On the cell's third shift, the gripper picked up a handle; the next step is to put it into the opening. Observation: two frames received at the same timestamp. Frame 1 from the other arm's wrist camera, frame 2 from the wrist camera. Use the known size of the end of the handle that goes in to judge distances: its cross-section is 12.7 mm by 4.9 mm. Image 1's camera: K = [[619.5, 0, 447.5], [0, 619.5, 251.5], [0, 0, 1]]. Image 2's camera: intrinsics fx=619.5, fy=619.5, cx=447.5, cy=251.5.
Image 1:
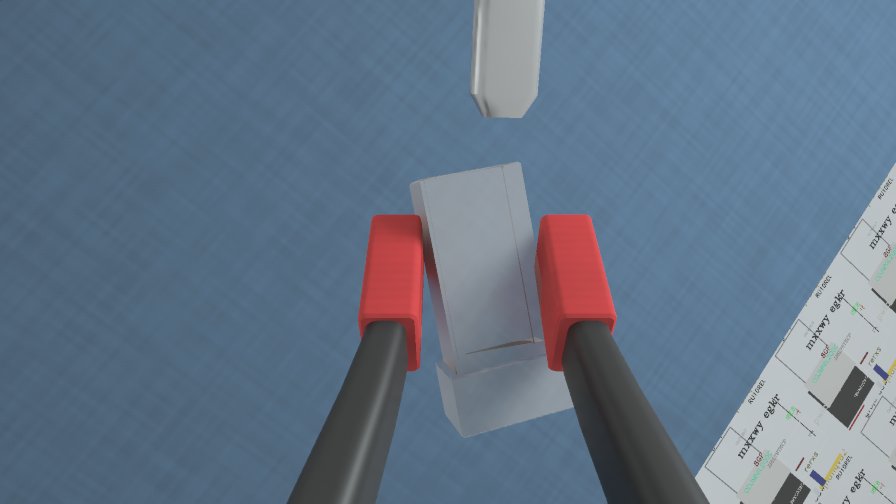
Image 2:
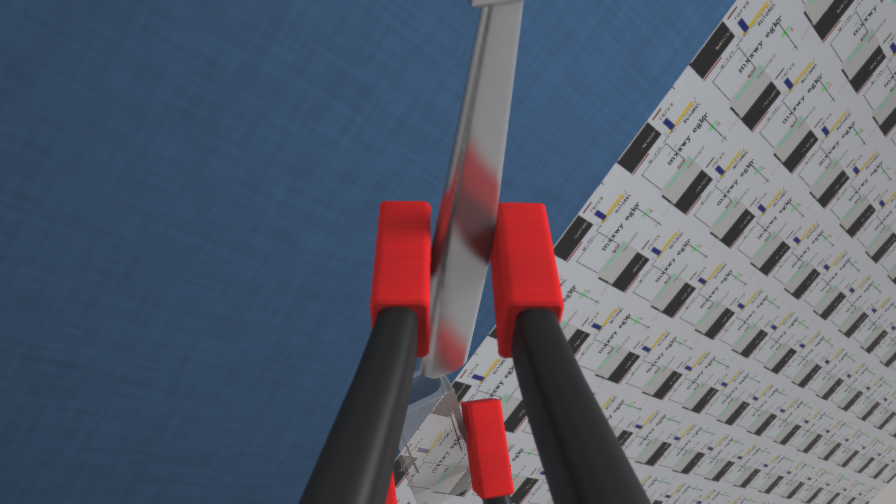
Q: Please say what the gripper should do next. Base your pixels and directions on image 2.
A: Swing the handle's tail end 12° to the left and 14° further from the camera, pivoting on its leading end. Move the handle 9 mm to the left and 4 mm further from the camera. Then slide it straight in.

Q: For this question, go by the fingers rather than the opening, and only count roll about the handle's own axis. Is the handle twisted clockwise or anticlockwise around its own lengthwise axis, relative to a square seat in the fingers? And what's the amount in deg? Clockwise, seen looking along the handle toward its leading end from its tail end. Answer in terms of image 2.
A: anticlockwise, 23°
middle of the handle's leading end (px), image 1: (502, 116)
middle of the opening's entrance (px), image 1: (462, 172)
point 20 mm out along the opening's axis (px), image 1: (443, 66)
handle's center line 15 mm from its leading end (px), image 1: (507, 30)
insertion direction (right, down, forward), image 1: [0.19, 0.98, 0.09]
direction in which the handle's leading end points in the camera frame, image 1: [-0.04, 0.96, 0.29]
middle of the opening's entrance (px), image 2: (413, 390)
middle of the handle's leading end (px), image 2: (441, 370)
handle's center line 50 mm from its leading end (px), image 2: (462, 247)
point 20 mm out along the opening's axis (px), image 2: (396, 342)
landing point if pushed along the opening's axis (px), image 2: (447, 390)
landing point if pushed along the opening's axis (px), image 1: (510, 162)

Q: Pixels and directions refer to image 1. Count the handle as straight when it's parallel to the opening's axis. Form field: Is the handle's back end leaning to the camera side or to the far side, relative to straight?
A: The back end leans 11° to the camera side.

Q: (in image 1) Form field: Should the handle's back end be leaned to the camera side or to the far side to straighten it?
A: The back end should be leaned 11° to the far side.
